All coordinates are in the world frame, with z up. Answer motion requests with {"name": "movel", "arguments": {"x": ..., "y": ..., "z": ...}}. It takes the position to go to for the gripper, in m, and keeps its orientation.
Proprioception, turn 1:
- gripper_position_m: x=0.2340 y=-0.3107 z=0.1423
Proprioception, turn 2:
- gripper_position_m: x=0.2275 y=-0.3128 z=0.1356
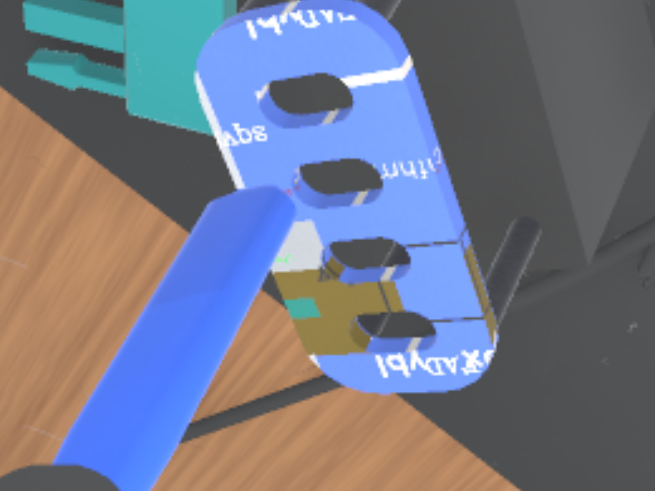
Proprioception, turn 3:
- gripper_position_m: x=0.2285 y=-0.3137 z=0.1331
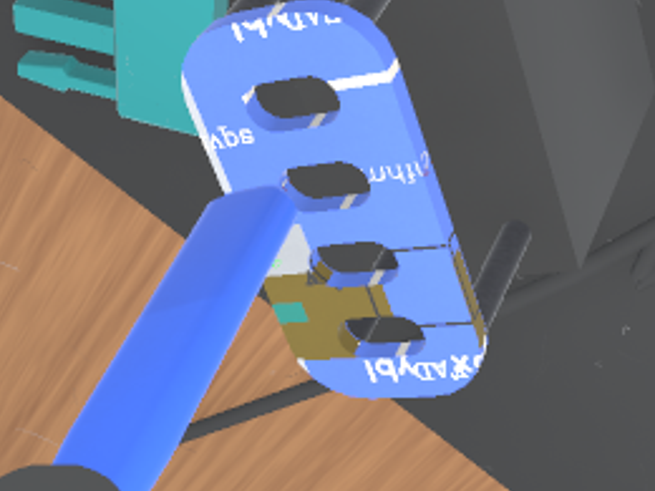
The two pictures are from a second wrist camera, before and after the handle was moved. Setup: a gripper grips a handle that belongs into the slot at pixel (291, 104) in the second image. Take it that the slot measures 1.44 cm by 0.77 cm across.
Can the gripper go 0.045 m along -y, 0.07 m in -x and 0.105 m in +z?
{"name": "movel", "arguments": {"x": 0.1585, "y": -0.3587, "z": 0.2381}}
